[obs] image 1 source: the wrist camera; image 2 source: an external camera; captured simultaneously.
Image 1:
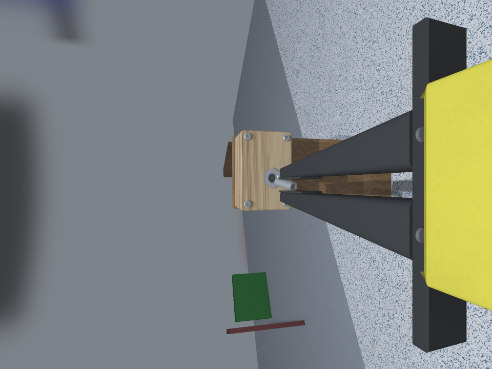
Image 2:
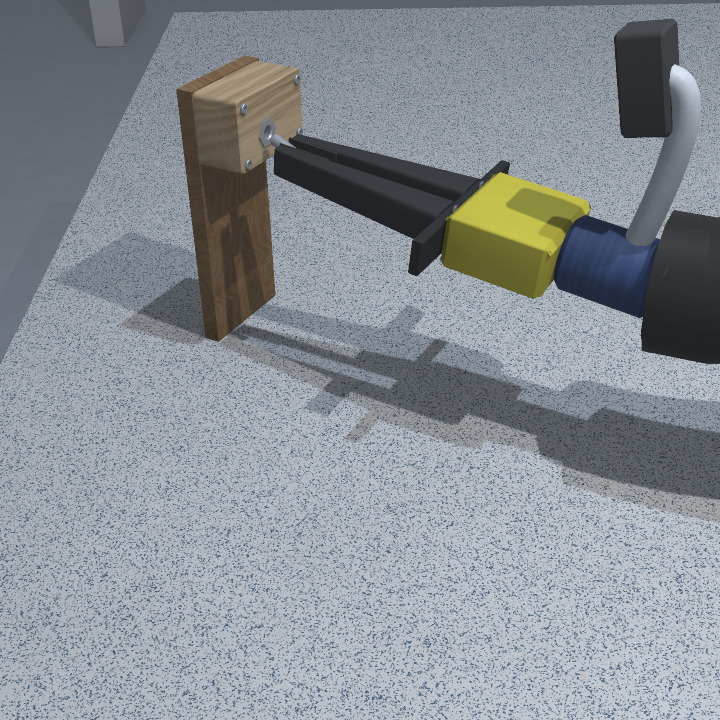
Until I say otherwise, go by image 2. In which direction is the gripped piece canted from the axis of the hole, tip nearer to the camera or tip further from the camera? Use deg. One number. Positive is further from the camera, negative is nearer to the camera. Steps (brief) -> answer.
Tip at [274, 139]
10 mm back along its center line: [286, 148]
If it were straight, that would be at [289, 142]
The difference has a component of 0.5 px nearer to the camera
At about 0.89 px/mm, that's 0.5 / 0.89 = 0.6 mm
Its back end leans asin(0.6 / 10) = 3° that way, so its tip points further from the camera
Final answer: +3

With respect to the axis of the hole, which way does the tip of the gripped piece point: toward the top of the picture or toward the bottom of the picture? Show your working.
Tip at [274, 139]
10 mm back along its center line: [286, 148]
If it were straight, that would be at [289, 142]
The difference has a component of 6.1 px toward the bottom of the picture
At about 1.74 px/mm, that's 6.1 / 1.74 = 3.5 mm
Its back end leans asin(3.5 / 10) = 20° that way, so its tip points toward the top of the picture
Final answer: up

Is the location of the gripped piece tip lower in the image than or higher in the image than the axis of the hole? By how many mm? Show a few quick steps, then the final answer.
Tip at [274, 139], hole at [268, 132]
Gap along the axis ≈ 6.6 mm
Pushed straight in, it lands at [265, 137]
Its miss has a component of 5.5 px toward the bottom of the picture
Scale that way ≈ 1.72 px/mm
Offset = 5.5 / 1.72 = 3.2 mm
Final answer: lower, 3.2 mm
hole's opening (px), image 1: [273, 178]
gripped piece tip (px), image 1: [278, 181]
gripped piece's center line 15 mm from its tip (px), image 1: [289, 185]
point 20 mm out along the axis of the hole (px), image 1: [281, 177]
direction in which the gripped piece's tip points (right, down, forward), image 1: [-0.47, -0.21, 0.86]
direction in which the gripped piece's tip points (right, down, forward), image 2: [-0.72, -0.59, 0.37]
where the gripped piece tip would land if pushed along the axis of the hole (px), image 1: [275, 181]

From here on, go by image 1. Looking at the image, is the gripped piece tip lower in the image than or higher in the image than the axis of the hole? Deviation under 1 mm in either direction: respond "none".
lower
